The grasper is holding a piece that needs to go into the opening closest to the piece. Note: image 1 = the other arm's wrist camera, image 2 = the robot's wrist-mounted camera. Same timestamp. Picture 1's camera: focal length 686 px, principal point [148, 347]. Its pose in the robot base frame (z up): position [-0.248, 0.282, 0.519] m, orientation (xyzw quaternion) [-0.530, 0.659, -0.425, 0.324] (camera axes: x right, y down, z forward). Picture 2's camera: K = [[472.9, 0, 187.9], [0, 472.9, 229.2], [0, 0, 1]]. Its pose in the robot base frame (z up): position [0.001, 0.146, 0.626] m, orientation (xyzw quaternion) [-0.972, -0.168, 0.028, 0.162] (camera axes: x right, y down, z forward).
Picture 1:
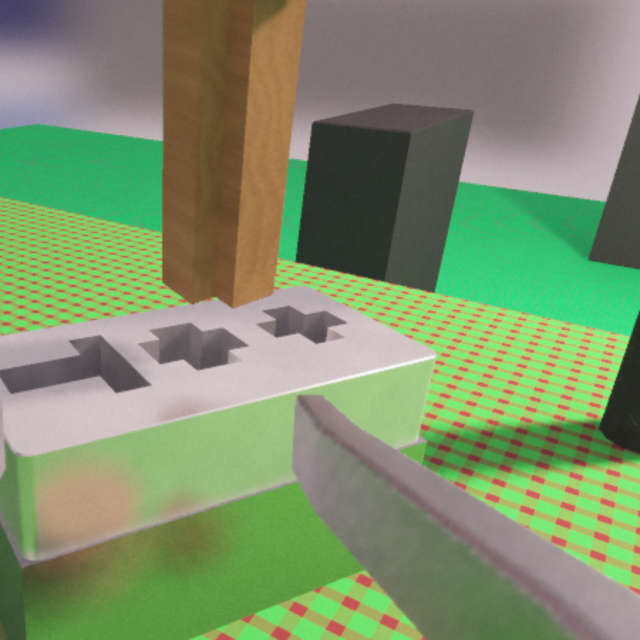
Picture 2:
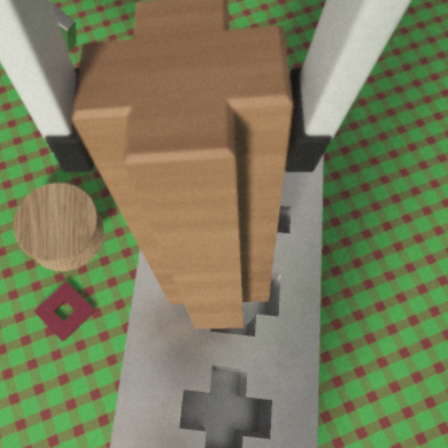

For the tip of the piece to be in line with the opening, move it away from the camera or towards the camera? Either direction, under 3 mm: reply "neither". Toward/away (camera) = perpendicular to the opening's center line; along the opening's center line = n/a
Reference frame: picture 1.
Away
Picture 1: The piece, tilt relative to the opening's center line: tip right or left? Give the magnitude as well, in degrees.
Right, 1°
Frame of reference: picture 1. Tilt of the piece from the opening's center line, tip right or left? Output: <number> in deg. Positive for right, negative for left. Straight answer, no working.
1
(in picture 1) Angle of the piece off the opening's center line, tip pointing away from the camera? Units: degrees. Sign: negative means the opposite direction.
9
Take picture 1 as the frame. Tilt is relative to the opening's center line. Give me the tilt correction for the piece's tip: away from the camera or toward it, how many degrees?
Toward the camera, 9°
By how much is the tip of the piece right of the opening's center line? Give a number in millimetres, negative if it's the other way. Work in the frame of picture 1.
8.9
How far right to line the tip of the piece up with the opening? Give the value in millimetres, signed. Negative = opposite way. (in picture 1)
-8.9
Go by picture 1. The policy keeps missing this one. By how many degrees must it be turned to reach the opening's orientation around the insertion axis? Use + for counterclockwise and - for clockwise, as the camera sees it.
-6°
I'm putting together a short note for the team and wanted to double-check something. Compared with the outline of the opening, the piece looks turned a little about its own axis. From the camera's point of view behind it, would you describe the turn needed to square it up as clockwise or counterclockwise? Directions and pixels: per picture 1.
Clockwise
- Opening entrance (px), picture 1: [193, 344]
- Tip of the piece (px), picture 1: [219, 281]
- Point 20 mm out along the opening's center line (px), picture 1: [196, 301]
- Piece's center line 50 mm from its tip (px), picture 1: [226, 159]
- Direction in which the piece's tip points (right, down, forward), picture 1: [0.01, 0.82, 0.57]
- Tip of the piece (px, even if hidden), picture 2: [218, 281]
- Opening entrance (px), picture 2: [236, 290]
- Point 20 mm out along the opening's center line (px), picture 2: [240, 281]
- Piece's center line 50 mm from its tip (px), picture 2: [209, 232]
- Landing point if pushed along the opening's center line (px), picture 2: [214, 295]
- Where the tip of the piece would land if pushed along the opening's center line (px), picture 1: [214, 353]
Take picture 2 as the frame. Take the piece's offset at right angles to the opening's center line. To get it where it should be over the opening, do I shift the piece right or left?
right
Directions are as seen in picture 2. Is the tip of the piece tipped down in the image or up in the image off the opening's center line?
Down
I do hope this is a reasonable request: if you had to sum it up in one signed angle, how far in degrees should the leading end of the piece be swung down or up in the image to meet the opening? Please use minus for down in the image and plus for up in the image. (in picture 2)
+7°
